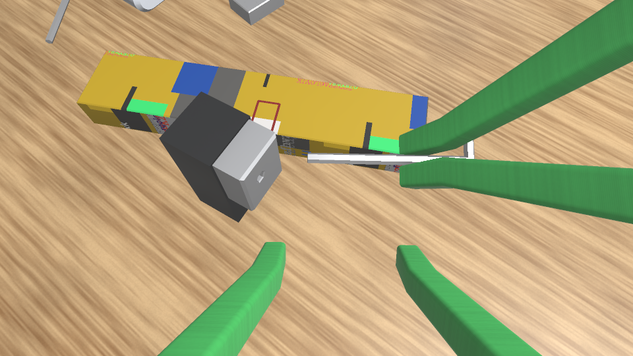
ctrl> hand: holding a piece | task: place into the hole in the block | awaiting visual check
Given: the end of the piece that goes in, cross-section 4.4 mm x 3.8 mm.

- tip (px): (307, 157)
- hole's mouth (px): (260, 177)
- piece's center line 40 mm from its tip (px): (405, 159)
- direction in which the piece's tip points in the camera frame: [-1.00, -0.02, 0.02]
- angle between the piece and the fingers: 55.6°
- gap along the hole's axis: 12 mm
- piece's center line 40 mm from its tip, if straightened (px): (396, 203)

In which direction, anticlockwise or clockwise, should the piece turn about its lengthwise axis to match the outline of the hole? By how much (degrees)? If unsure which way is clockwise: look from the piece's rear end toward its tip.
Can't tell exactly from this view: probably between 37.0° clockwise and 7.0° anticlockwise. A closer look or another angle would help.

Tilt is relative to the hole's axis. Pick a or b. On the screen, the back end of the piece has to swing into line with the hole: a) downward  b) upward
a

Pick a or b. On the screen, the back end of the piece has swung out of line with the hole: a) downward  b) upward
b

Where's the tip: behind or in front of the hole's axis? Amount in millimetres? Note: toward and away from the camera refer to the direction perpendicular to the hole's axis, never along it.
behind, 6 mm

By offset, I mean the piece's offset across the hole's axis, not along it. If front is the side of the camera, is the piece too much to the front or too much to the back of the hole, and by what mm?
Too much to the back, 6 mm.

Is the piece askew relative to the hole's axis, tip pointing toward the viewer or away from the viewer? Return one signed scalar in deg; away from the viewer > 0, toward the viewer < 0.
-11.7

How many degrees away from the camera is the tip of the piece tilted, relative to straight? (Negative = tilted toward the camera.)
-11.7°
